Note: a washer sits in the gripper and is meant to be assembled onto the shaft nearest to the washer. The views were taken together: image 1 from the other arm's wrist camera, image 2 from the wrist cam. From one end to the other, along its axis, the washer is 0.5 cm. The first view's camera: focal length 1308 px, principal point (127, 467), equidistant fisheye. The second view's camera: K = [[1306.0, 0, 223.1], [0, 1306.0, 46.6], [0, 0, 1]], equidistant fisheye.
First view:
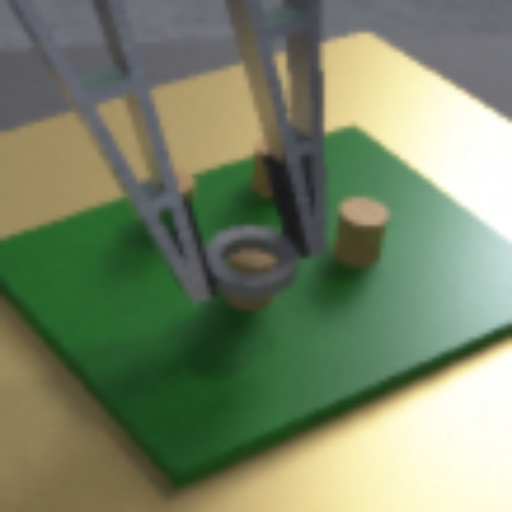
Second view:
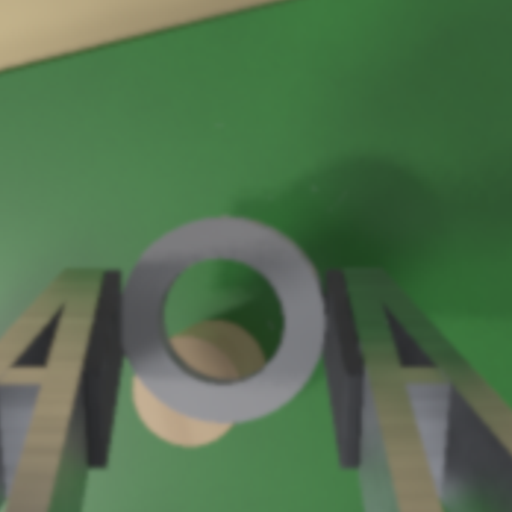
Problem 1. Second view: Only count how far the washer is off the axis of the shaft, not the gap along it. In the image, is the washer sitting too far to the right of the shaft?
Yes
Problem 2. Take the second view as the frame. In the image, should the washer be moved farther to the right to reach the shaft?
No
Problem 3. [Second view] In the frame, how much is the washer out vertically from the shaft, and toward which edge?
9.8 mm, toward the top edge
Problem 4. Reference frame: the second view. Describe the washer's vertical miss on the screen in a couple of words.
Too far up
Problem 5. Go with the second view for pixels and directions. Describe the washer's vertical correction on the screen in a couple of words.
Move it down
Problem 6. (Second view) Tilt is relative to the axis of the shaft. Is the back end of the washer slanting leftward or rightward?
It slants rightward.
